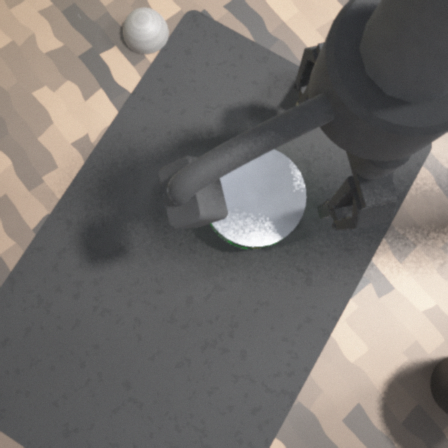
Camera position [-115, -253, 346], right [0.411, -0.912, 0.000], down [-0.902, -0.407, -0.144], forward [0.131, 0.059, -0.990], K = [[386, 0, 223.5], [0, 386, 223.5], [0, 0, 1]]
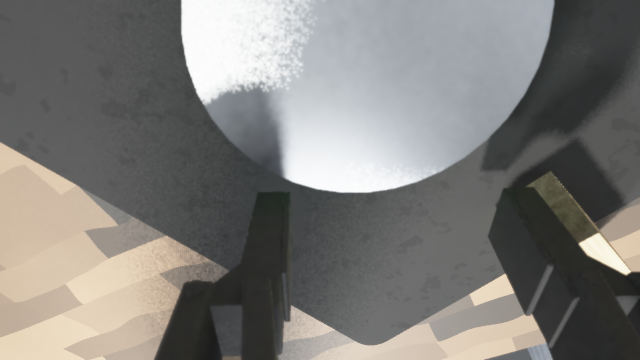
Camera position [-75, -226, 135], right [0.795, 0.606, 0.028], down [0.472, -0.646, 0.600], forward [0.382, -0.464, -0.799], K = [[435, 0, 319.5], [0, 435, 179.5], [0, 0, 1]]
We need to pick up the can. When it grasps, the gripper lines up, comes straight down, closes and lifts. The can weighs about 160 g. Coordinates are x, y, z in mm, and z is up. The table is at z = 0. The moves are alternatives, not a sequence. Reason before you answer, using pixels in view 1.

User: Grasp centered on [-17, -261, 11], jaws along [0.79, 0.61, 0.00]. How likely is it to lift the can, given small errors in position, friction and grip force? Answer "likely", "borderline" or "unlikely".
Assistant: Open fingertips: [268, 146] and [287, 219]
Their height above the table: 11 mm
Way in: a finger hits the can at [279, 218].
Answer: unlikely

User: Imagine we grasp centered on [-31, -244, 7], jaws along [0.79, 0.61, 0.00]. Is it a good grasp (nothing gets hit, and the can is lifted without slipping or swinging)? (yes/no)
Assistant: Open fingertips: [243, 154] and [262, 227]
Their height above the table: 7 mm
Way in: a finger hits the can at [278, 220].
Answer: no
